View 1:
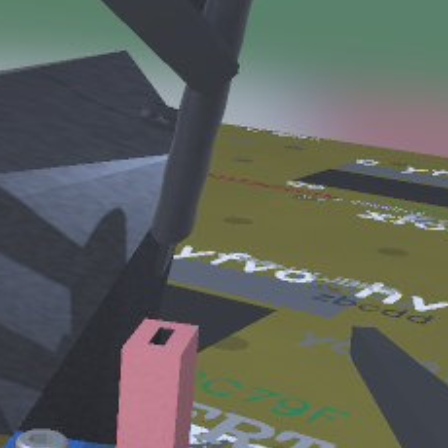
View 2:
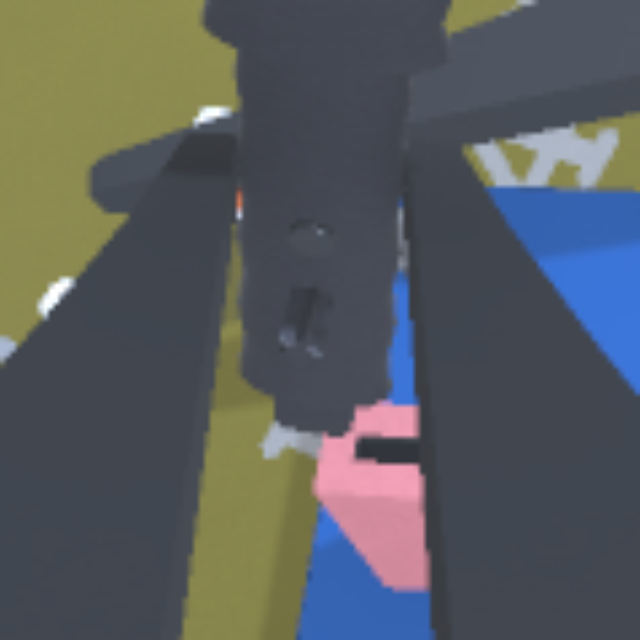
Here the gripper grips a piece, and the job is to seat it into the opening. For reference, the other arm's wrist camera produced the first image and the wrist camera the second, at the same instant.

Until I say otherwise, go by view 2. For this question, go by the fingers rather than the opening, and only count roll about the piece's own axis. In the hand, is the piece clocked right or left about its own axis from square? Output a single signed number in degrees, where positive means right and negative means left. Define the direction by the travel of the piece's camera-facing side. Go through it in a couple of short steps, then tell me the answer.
Across its tip, its midline runs from [284, 423] to [342, 433]
Square in the fingers, that would run from [284, 427] to [342, 429]
So it's rolled about 10° left
So: -10

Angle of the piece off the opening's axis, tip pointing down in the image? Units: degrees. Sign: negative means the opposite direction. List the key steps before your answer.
Tip at [313, 428]
30 mm back along its center line: [321, 157]
If it were straight, that would be at [174, 235]
The difference has a component of 75.0 px up in the image
At about 15.36 px/mm, that's 75.0 / 15.36 = 4.9 mm
Its top leans asin(4.9 / 30) = 9° that way, so its tip points down in the image
So: 9

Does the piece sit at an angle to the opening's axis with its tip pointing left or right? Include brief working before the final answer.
Tip at [313, 428]
30 mm back along its center line: [321, 157]
If it were straight, that would be at [174, 235]
The difference has a component of 137.2 px right
At about 16.82 px/mm, that's 137.2 / 16.82 = 8.2 mm
Its top leans asin(8.2 / 30) = 16° that way, so its tip points left
So: Left

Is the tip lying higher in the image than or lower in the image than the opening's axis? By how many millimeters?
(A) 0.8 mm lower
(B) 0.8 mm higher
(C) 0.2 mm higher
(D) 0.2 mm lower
A
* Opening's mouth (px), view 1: [162, 336]
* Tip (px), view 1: [161, 269]
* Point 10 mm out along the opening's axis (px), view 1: [167, 254]
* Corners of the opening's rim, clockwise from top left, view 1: [161, 327], [173, 329], [163, 344], [150, 343]
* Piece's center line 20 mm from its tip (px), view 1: [199, 119]
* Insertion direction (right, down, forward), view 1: [-0.07, 0.95, 0.29]
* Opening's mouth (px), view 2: [397, 450]
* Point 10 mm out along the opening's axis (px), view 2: [361, 395]
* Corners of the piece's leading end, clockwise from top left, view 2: [286, 418], [343, 428], [341, 438], [283, 428]
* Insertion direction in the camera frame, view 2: [0.23, 0.49, 0.84]
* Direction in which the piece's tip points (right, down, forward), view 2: [-0.05, 0.64, 0.77]
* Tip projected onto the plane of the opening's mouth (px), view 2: [340, 465]
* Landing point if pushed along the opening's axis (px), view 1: [158, 324]

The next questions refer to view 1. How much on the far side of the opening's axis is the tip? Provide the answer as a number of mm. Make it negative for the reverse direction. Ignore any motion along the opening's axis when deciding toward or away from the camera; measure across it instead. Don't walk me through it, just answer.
4.1

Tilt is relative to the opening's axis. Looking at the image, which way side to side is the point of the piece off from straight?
Left

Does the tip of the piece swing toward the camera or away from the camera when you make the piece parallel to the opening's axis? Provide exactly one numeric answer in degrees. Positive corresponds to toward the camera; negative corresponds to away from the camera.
16

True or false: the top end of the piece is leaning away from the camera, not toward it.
False
